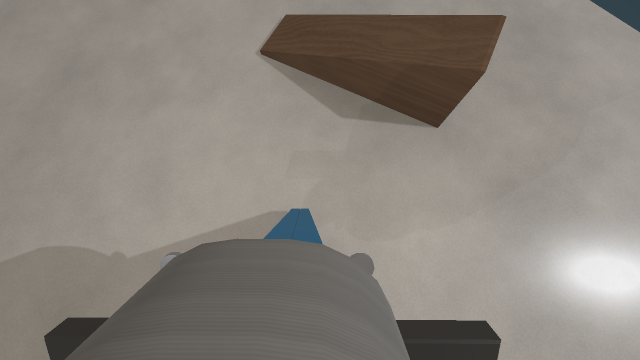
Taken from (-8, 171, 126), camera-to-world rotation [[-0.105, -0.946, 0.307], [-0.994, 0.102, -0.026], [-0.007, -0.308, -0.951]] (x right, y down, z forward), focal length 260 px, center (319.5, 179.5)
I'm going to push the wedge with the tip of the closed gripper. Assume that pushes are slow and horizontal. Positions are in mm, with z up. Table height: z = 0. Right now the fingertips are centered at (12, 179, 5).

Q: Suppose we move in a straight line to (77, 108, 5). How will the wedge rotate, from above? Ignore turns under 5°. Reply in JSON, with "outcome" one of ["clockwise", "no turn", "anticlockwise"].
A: {"outcome": "anticlockwise"}
